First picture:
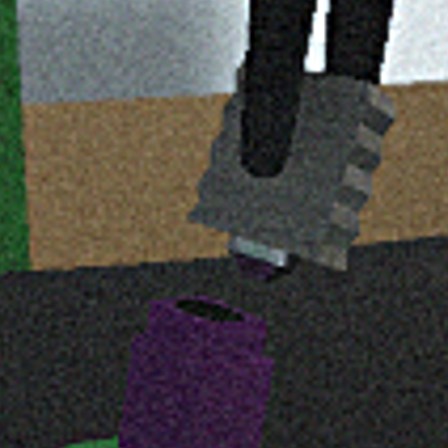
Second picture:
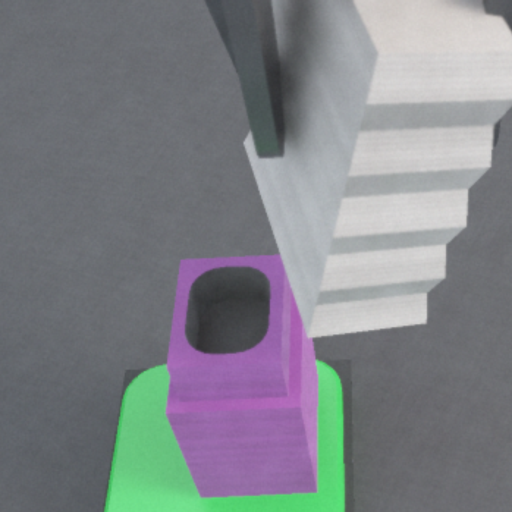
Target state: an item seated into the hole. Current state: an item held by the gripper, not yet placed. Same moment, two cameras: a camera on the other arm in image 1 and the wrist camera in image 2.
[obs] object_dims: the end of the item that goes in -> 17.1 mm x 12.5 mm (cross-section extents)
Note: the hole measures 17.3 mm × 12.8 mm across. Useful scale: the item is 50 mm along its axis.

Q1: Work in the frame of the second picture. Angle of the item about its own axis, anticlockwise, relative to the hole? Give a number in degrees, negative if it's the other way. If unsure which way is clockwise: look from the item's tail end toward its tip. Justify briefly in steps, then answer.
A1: Across its tip, its midline runs from (304, 267) to (337, 264)
Matched to the hole, that would run from (303, 264) to (338, 268)
So it's rolled about 16° anticlockwise
Answer: 16

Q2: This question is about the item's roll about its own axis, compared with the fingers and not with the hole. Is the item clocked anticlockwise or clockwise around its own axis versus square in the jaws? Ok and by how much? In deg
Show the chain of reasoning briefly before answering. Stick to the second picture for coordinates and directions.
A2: Across its tip, its midline runs from (304, 267) to (337, 264)
Square in the fingers, that would run from (303, 264) to (338, 268)
So it's rolled about 16° anticlockwise
Answer: 16° anticlockwise

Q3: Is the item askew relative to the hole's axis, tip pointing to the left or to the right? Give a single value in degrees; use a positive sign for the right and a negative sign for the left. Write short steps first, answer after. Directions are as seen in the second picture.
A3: Tip at (320, 266)
30 mm back along its center line: (360, 103)
If it were straight, that would be at (299, 101)
The difference has a component of 59.3 px to the right
At about 8.15 px/mm, that's 59.3 / 8.15 = 7.3 mm
Its tail end leans asin(7.3 / 30) = 14° that way, so its tip points to the left
Answer: -14
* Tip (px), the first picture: (254, 278)
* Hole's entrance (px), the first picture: (208, 310)
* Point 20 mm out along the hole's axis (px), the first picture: (221, 224)
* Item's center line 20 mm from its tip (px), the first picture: (281, 197)
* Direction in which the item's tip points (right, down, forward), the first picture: [-0.32, 0.93, -0.15]
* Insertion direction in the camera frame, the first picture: [-0.13, 0.99, -0.01]
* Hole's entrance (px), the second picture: (228, 308)
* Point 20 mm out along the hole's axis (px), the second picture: (203, 215)
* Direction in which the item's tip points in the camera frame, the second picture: [-0.21, 0.59, 0.78]
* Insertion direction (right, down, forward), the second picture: [0.04, 0.59, 0.80]
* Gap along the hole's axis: 6.4 mm
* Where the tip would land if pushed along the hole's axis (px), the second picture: (324, 293)
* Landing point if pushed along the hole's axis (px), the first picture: (250, 304)

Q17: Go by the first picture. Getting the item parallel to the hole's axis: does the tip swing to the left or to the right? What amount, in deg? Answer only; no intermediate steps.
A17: 10° right

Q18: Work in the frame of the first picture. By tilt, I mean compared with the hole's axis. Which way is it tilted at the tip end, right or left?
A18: left
